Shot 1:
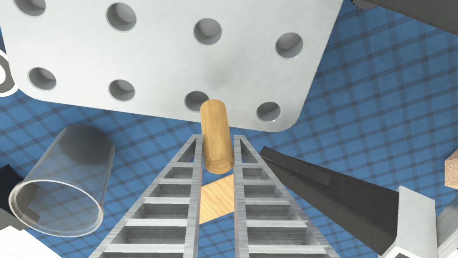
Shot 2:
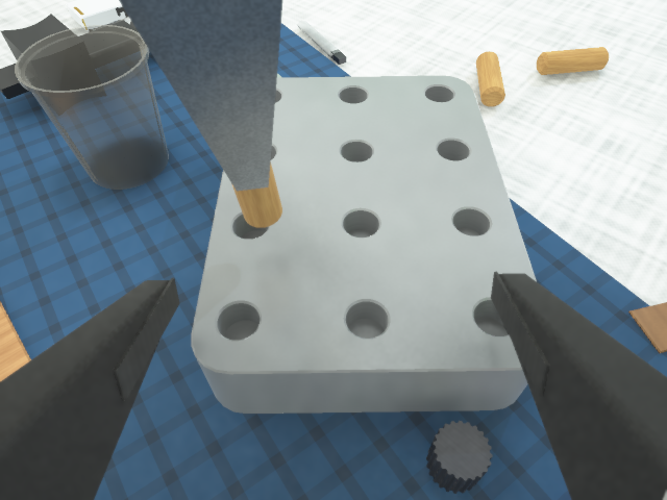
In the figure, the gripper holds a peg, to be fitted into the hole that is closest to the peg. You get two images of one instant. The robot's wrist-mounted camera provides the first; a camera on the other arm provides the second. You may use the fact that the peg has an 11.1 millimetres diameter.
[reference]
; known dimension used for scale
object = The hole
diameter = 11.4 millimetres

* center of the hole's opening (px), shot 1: (197, 102)
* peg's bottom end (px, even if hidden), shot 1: (212, 107)
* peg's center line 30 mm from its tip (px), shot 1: (218, 158)
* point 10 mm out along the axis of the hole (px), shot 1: (196, 114)
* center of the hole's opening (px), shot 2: (250, 224)
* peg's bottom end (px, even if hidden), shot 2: (264, 215)
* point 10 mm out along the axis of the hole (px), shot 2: (245, 201)
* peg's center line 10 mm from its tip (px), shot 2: (257, 193)
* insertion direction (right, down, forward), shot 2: [0.01, 0.63, 0.78]
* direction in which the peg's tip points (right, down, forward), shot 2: [0.06, 0.54, 0.84]
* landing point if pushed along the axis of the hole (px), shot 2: (268, 240)
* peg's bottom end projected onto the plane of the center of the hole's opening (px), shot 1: (213, 93)
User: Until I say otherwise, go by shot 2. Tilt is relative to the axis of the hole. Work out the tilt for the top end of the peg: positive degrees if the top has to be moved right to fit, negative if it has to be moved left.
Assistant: +5°
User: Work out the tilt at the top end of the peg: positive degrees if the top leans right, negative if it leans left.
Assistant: -5°
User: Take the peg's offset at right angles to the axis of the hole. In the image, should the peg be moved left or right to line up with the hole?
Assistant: Left
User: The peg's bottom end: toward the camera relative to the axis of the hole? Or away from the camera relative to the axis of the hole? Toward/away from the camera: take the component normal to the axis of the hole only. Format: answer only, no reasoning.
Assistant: toward
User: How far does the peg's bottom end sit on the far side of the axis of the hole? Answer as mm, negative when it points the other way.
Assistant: -7.8
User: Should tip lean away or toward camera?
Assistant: toward
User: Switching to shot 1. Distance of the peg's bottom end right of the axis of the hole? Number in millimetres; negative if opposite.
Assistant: +7.0
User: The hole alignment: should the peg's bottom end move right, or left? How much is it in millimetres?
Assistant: left, 7.0 mm
